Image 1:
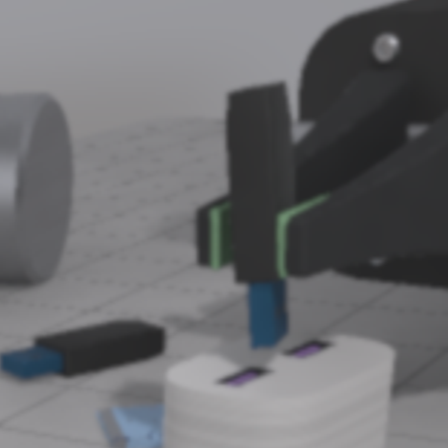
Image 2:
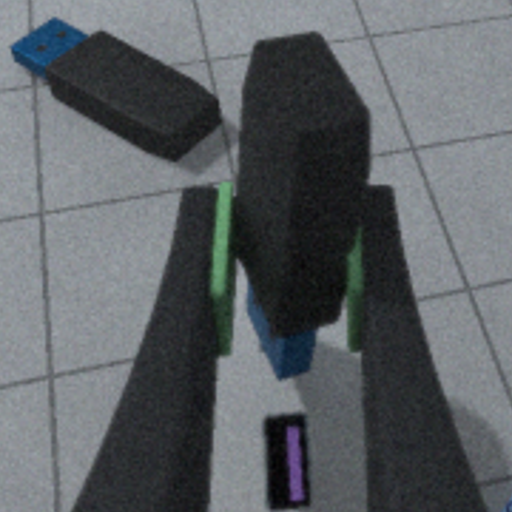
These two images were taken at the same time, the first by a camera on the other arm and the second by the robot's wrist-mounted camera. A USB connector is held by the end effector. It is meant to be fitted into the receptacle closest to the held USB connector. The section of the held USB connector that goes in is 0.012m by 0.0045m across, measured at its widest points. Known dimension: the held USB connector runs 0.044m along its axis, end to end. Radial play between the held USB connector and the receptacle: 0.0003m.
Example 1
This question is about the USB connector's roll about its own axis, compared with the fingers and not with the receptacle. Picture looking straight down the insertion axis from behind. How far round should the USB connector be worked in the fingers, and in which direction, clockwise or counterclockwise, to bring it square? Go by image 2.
22° clockwise
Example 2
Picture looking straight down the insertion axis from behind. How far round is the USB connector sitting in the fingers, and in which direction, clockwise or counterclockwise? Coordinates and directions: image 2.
22° counterclockwise
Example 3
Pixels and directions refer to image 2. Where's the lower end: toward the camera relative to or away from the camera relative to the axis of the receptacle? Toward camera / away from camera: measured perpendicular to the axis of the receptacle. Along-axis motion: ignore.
toward
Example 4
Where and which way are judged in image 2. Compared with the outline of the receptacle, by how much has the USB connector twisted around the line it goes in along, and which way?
Anticlockwise, 19°.
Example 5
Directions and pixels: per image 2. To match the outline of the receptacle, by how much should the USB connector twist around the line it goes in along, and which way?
Clockwise, 19°.
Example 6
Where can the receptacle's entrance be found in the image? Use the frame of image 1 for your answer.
(244, 376)
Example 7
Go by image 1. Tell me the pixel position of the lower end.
(269, 341)
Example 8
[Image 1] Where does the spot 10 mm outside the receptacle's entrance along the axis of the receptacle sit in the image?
(247, 322)
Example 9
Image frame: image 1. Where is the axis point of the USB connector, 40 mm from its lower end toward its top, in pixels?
(258, 112)
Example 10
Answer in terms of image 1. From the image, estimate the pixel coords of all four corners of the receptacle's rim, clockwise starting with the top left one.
(212, 382), (251, 366), (274, 370), (236, 387)
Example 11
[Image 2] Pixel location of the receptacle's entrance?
(278, 311)
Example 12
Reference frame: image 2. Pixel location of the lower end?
(277, 339)
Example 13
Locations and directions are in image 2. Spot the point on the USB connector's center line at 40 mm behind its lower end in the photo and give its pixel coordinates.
(307, 111)
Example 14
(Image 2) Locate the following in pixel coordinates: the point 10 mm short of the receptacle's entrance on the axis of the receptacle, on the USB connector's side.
(274, 267)
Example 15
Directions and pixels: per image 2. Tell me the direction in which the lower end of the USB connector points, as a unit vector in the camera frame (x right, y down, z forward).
[-0.18, 0.67, 0.72]
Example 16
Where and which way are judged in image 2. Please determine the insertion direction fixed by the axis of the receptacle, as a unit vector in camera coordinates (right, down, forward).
[-0.05, 0.65, 0.75]
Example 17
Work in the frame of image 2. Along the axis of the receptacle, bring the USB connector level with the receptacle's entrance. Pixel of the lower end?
(279, 359)
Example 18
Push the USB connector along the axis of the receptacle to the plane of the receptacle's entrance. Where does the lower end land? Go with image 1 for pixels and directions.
(268, 367)
